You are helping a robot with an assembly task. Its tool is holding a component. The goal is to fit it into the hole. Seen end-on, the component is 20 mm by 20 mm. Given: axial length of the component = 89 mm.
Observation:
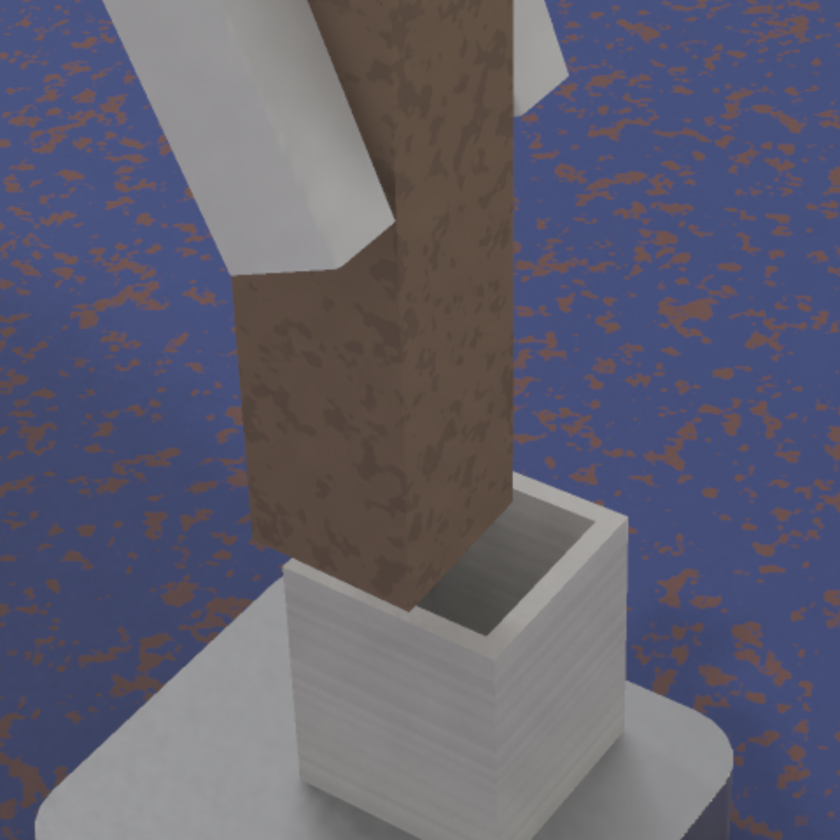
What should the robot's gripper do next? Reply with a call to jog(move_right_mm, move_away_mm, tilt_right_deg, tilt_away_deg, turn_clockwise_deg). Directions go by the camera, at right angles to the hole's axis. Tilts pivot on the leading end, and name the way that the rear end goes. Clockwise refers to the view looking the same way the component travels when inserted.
jog(7.9, 12.0, -1, 3, 0)
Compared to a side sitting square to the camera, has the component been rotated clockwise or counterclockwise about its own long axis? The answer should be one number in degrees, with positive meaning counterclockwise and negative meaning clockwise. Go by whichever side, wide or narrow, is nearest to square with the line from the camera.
-35.8
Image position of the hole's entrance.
[456, 541]
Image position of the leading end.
[383, 522]
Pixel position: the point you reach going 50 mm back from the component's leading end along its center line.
[368, 133]
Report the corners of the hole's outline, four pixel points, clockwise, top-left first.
[315, 561], [428, 454], [595, 521], [486, 636]
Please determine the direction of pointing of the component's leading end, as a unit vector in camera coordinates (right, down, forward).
[0.06, 0.80, 0.60]
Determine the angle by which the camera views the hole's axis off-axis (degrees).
49.6°
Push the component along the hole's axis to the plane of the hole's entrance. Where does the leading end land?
[388, 615]
